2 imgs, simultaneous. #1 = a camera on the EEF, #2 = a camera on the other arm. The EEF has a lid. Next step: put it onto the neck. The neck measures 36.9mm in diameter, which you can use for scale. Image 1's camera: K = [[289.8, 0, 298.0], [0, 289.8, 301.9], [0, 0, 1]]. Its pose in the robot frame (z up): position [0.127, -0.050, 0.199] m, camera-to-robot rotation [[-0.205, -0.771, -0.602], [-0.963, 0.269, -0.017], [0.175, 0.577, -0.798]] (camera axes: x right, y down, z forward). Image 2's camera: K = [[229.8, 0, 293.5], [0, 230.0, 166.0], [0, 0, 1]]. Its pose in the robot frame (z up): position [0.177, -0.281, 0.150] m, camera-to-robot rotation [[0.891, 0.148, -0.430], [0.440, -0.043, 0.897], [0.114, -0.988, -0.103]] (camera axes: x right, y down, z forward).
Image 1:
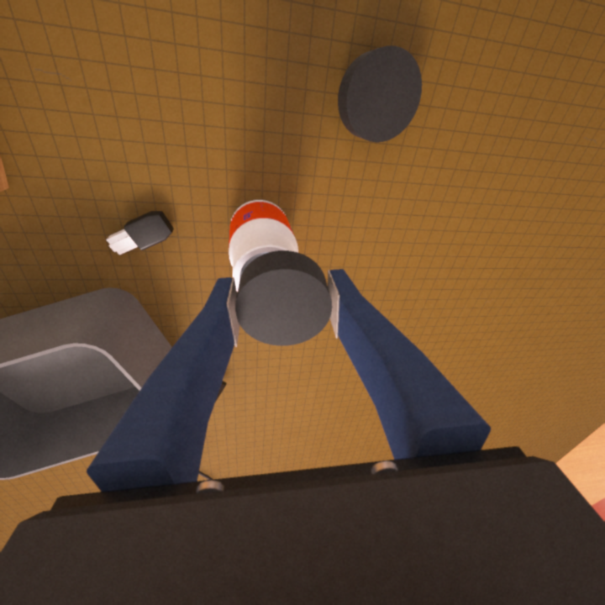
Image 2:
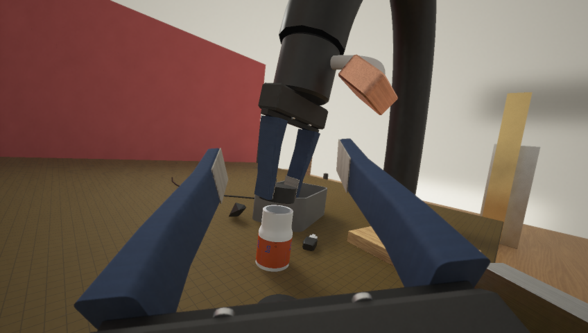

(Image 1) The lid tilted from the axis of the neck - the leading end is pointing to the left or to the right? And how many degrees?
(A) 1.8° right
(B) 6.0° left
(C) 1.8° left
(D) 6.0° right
D

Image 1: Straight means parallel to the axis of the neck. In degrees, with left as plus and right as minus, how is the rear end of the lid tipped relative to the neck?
+6.0°
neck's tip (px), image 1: [268, 278]
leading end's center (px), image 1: [283, 289]
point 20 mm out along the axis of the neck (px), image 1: [272, 300]
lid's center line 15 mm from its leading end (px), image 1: [284, 308]
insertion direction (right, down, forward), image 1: [-0.17, -0.58, 0.80]
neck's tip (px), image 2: [278, 209]
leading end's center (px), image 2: [276, 199]
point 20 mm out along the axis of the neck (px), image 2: [280, 193]
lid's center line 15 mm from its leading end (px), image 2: [278, 187]
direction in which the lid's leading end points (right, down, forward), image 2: [-0.17, 0.99, 0.01]
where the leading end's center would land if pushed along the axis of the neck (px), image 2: [275, 210]
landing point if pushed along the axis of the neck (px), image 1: [279, 276]

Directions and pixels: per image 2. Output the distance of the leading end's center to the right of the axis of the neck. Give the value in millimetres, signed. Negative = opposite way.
-3.4

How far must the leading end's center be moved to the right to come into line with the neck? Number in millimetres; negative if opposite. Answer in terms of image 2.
+3.4
